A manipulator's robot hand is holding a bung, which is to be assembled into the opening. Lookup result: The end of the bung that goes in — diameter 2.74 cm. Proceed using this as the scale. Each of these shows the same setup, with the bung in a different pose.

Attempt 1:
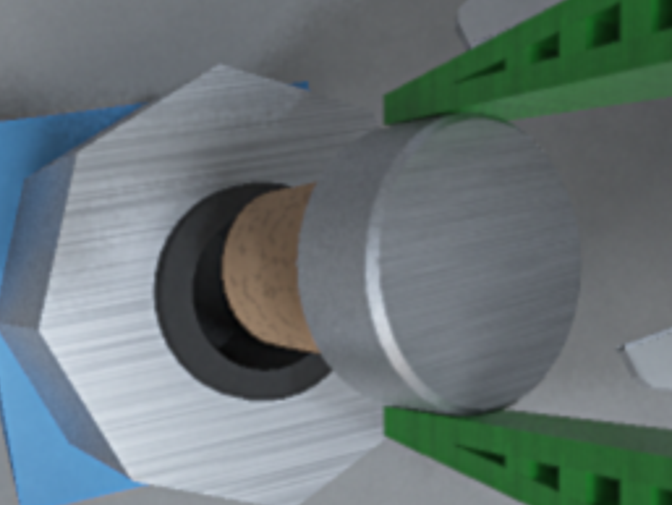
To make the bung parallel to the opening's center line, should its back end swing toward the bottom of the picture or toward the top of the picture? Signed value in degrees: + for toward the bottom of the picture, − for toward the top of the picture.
-1
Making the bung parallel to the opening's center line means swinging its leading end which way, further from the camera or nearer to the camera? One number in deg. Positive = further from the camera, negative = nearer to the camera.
+12
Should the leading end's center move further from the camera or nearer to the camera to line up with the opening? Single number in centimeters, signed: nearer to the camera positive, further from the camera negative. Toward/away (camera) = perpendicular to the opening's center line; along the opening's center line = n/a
-0.45

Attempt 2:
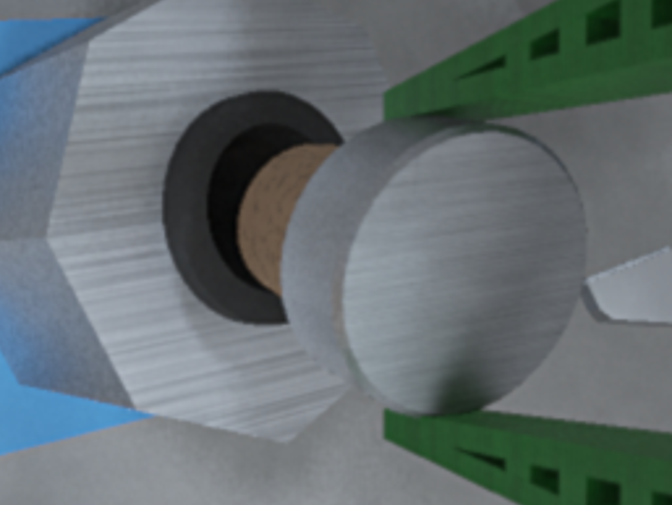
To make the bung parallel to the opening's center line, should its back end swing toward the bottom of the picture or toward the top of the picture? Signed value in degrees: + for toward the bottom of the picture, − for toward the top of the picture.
-13
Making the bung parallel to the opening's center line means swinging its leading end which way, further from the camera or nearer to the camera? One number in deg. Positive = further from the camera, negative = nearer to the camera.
-11
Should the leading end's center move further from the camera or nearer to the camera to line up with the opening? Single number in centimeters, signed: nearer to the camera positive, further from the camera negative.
+0.11

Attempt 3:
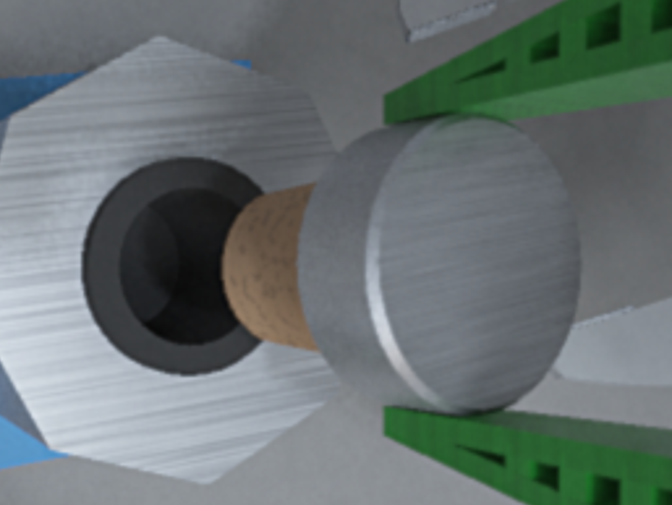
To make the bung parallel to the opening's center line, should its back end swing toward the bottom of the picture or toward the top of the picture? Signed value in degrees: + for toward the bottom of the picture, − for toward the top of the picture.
+2
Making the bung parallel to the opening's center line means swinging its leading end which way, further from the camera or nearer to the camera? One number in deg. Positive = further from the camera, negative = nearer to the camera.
+9
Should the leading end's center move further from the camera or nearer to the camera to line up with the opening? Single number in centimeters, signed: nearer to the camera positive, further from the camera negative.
+0.68

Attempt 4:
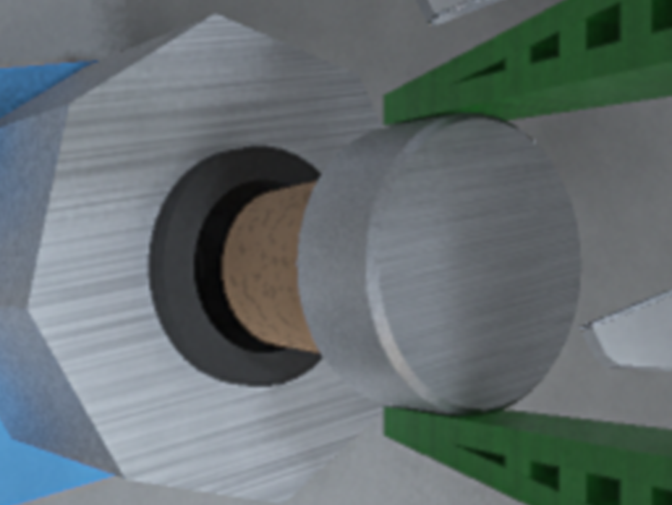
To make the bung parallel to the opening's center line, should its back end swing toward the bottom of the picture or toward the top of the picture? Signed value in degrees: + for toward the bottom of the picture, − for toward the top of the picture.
0
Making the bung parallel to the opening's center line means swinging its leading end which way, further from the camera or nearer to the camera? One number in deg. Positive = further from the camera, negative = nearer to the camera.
0
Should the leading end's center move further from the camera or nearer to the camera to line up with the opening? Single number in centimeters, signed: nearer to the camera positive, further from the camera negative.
+0.19

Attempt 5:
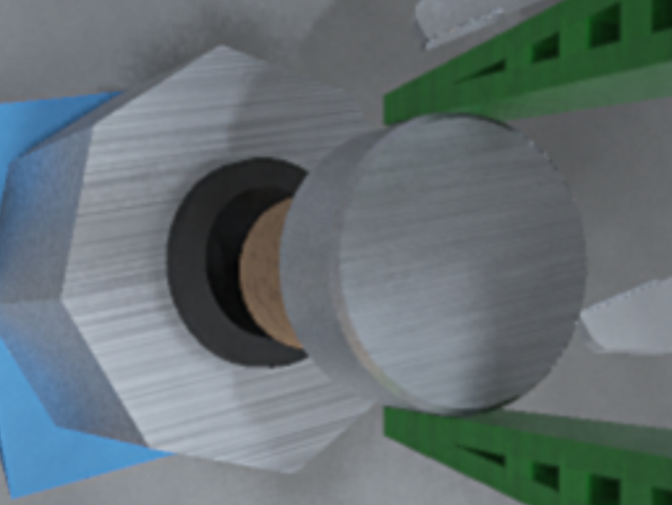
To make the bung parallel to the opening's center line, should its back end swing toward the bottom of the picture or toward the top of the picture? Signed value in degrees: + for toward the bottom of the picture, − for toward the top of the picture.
-1
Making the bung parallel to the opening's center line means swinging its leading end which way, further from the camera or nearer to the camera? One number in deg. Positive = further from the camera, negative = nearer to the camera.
-7
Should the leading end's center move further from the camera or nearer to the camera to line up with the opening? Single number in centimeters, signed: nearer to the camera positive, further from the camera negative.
-0.76

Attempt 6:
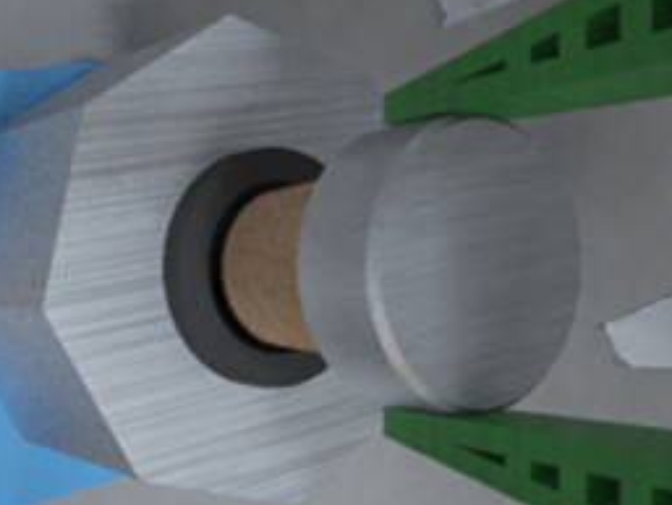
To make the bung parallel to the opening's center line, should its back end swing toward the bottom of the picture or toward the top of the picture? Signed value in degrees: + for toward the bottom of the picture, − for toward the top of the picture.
0
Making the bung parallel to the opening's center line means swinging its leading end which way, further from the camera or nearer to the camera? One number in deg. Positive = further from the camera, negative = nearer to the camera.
0
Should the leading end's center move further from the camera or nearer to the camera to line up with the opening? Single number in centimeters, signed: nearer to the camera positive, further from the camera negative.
0.00

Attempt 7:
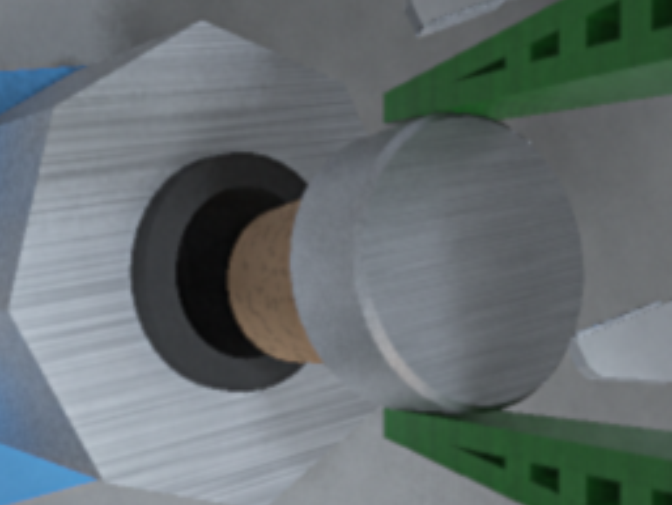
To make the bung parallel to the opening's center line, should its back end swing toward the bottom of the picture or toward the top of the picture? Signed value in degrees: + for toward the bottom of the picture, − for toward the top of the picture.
+5
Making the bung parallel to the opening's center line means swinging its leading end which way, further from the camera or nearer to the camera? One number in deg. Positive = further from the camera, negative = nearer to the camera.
-4
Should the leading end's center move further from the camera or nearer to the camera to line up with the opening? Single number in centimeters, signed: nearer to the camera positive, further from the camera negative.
+0.57

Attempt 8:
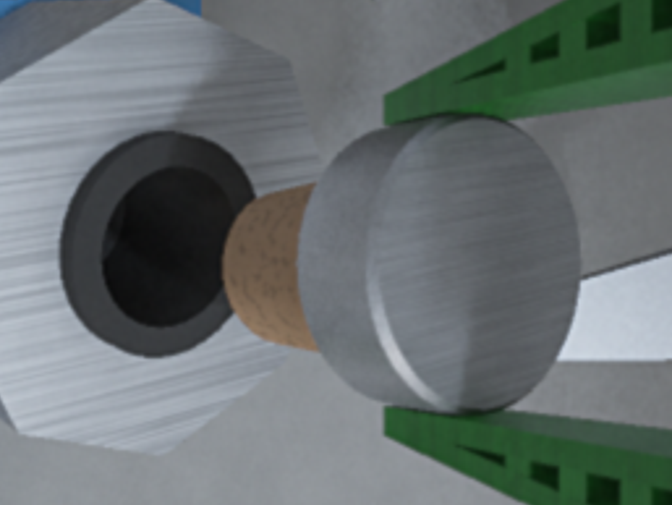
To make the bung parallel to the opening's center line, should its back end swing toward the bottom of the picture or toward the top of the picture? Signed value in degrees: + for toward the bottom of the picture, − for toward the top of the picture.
+11
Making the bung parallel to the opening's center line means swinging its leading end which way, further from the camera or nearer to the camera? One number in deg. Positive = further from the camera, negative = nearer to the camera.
-6
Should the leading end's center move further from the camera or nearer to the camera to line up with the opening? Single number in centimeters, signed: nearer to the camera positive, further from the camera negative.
+0.91
